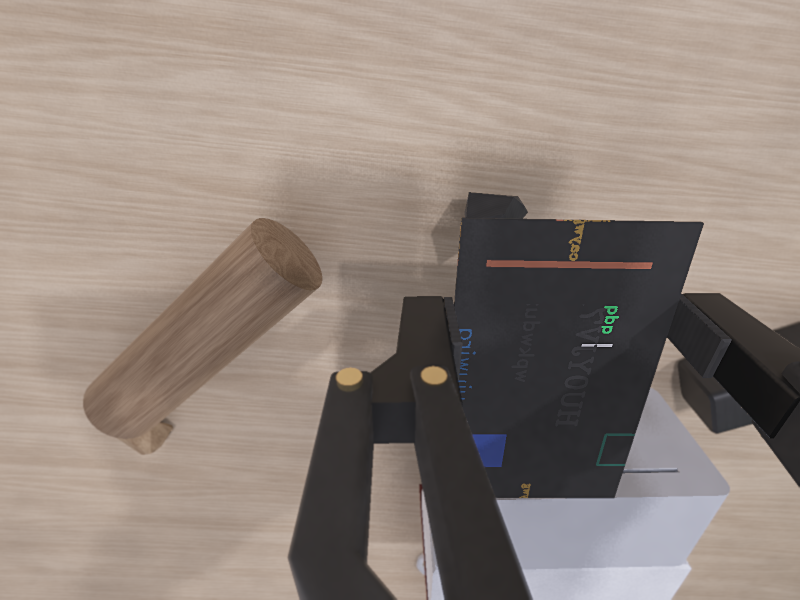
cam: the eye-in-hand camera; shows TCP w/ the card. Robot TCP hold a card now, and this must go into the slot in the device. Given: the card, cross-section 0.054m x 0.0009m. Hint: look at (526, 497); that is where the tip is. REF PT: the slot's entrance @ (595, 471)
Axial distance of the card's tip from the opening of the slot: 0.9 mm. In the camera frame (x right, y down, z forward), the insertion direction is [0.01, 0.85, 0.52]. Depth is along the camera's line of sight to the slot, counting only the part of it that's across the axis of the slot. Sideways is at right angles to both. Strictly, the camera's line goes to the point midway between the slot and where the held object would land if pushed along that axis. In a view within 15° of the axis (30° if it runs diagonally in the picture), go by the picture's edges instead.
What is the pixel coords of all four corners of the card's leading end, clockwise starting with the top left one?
(442, 495), (608, 496), (609, 498), (443, 498)
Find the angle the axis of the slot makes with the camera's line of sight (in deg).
42°
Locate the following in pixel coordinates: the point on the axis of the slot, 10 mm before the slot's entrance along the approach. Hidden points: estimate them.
(602, 451)
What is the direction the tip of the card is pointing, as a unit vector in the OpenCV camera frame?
[-0.02, 0.91, 0.42]
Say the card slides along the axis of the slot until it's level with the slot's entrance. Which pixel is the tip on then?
(525, 499)
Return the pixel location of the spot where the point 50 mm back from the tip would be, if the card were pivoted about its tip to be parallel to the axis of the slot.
(556, 372)
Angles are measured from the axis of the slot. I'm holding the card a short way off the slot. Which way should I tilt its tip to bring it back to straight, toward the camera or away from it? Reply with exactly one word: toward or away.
away
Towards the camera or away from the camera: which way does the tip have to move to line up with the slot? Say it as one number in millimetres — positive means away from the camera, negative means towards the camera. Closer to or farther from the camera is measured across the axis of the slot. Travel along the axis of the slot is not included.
21.3
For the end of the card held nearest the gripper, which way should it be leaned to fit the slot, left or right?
right
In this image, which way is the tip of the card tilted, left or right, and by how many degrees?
Right, 2 degrees
